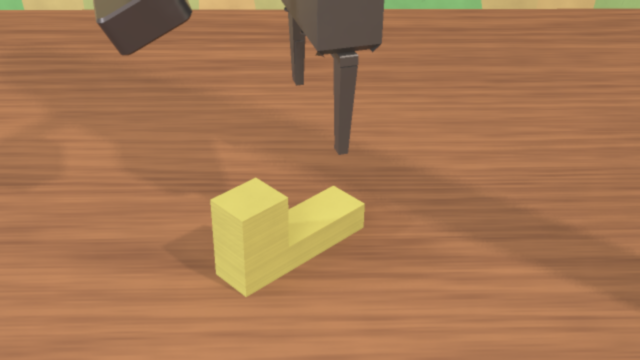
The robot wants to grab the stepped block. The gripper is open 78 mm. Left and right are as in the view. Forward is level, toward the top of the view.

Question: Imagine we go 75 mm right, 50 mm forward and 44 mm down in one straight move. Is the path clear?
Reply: Yes.
